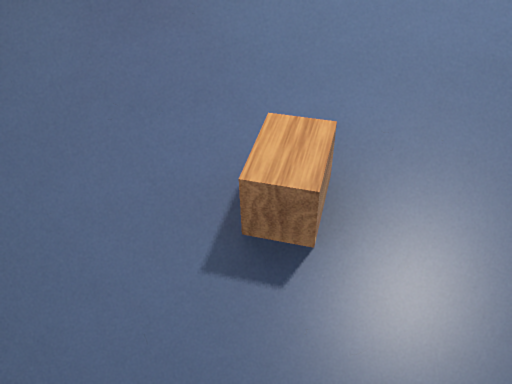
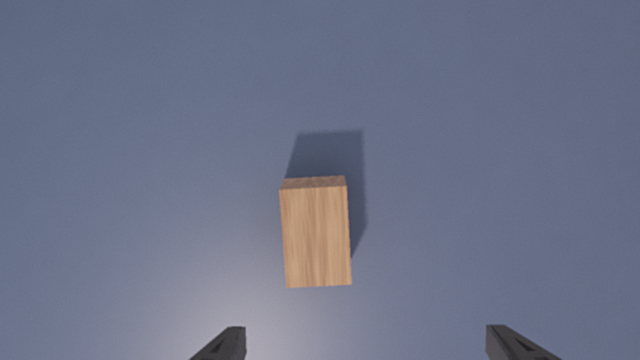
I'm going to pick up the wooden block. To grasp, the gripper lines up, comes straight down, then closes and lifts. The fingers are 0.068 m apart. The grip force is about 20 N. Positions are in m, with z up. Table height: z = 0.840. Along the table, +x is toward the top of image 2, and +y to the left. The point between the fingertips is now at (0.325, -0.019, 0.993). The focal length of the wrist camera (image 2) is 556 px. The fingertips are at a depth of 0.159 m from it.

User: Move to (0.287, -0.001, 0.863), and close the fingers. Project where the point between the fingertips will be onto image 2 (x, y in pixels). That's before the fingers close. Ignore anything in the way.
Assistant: (313, 295)

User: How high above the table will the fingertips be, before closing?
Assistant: 0.023 m

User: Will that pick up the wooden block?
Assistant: No.

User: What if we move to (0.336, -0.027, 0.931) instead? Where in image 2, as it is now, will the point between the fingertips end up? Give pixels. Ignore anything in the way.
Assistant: (374, 240)

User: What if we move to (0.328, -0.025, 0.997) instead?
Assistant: (387, 334)

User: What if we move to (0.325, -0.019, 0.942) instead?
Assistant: (355, 277)

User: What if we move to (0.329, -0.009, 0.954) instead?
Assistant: (328, 278)
